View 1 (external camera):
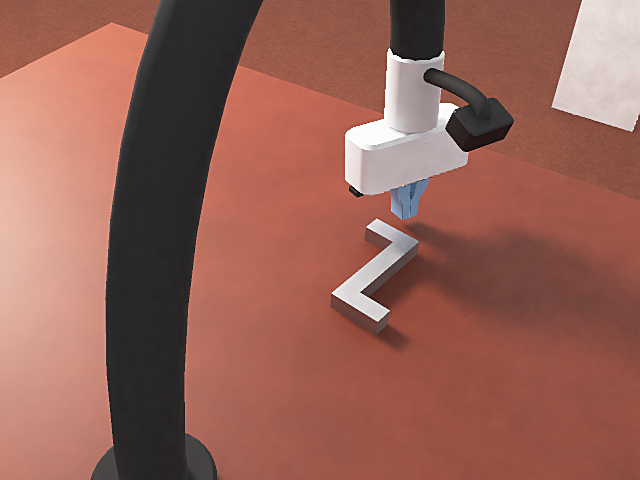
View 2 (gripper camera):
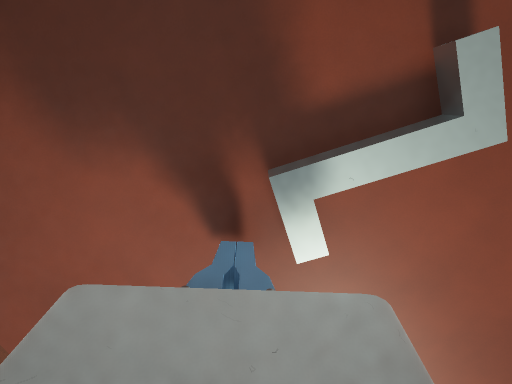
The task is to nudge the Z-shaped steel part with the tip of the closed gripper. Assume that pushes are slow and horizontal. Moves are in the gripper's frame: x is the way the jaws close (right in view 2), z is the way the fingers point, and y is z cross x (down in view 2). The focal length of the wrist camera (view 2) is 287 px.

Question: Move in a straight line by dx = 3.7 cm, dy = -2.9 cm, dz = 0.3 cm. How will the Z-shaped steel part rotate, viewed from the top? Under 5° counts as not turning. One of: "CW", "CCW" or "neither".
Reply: neither

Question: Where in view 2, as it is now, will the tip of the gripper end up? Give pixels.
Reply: (304, 211)
